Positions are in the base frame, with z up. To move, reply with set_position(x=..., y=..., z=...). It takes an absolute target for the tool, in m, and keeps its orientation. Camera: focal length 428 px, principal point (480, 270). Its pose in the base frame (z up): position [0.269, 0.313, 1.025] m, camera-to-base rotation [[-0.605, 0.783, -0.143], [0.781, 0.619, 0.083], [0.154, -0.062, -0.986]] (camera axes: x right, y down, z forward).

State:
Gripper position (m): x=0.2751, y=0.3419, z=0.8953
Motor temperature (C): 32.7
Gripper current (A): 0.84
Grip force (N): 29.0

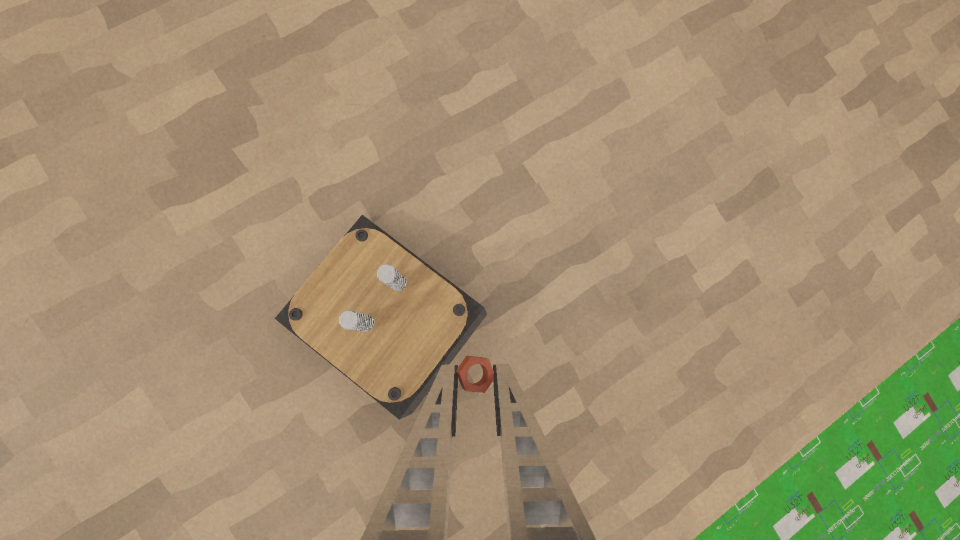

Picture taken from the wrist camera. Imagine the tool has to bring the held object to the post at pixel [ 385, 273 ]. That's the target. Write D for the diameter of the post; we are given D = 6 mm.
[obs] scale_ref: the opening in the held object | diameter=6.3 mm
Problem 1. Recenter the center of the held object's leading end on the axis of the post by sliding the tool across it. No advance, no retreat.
set_position(x=0.2675, y=0.3023, z=0.8881)
